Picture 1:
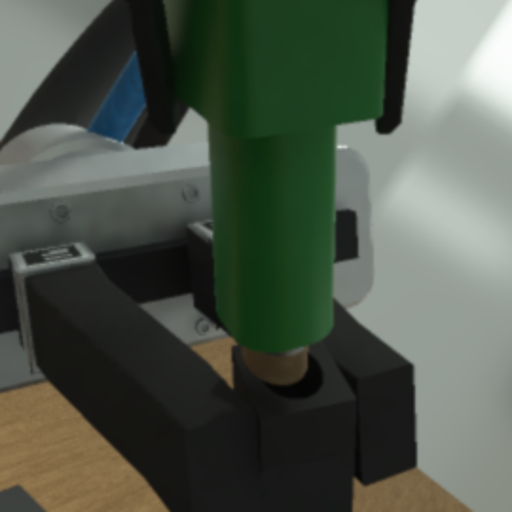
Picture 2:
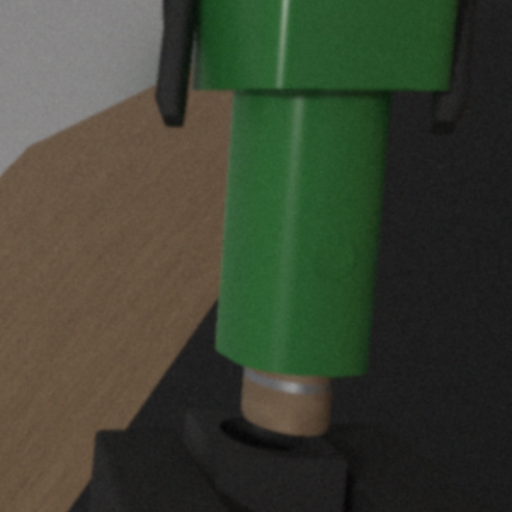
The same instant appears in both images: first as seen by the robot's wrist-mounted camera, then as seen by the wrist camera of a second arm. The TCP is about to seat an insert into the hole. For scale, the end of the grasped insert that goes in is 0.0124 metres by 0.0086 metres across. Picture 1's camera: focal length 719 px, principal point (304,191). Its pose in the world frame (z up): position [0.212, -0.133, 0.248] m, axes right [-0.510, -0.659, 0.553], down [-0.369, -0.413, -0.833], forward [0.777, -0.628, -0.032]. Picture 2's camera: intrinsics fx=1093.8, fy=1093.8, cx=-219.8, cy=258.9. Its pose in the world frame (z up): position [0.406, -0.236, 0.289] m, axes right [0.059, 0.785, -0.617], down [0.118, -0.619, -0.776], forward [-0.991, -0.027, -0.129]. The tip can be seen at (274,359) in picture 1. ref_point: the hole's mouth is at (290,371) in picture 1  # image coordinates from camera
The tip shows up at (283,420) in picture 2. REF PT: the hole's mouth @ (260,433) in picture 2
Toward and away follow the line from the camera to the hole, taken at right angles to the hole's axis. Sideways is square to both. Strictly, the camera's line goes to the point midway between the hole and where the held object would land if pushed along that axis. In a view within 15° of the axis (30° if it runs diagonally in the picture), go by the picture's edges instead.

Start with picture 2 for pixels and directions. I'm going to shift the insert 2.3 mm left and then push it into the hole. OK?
Not yet. Roll the insert 8° clockwise, as seen from its rear end. Then make that move, and slide it straight in.

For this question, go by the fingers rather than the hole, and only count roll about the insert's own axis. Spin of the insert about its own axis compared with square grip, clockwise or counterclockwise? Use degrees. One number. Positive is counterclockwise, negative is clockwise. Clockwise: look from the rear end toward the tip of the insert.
26

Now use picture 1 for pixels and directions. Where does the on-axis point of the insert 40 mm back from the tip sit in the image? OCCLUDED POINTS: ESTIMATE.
(270,86)

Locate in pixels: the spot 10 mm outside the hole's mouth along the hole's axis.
(290,311)

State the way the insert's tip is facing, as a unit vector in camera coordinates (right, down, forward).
[-0.01, 0.92, 0.40]

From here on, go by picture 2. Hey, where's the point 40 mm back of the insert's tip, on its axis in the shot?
(310,74)

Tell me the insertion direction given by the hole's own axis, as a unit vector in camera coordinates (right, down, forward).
[-0.01, 0.99, 0.16]

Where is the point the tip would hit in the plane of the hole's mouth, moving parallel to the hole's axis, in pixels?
(282,436)

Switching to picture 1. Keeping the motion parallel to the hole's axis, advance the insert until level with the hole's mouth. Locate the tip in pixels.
(274,370)

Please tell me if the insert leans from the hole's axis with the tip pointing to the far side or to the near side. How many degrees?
Far side, 1°
